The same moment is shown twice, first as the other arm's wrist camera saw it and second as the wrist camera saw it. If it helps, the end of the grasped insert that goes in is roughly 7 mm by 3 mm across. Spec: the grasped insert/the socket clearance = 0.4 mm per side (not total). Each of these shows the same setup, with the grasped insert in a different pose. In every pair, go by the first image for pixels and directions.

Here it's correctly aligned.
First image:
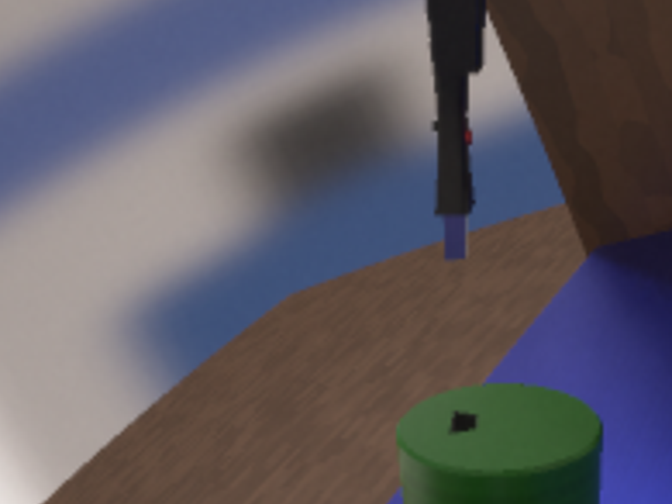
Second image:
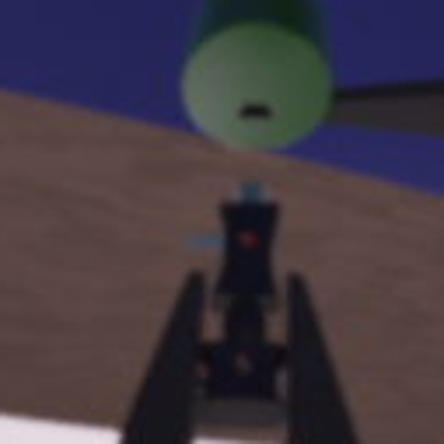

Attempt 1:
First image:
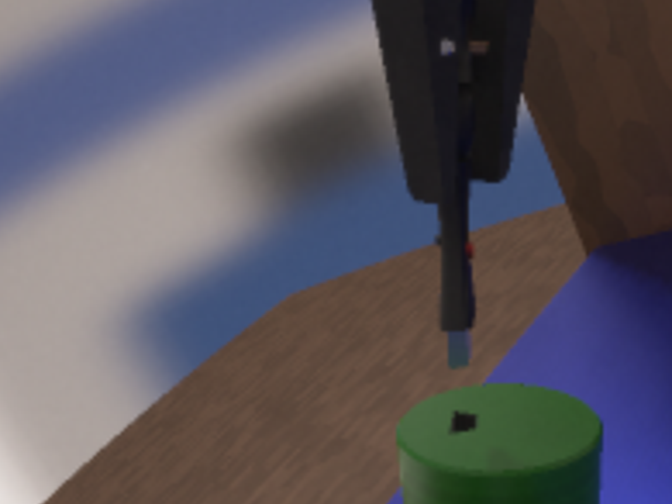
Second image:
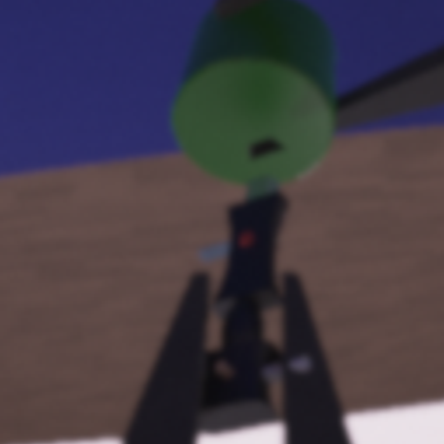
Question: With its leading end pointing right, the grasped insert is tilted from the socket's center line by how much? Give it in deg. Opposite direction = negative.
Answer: 0.0
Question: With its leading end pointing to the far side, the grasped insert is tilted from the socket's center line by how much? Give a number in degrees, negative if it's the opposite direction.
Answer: 0.0
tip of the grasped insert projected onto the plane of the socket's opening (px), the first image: (463, 422)
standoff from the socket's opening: 10.9 mm
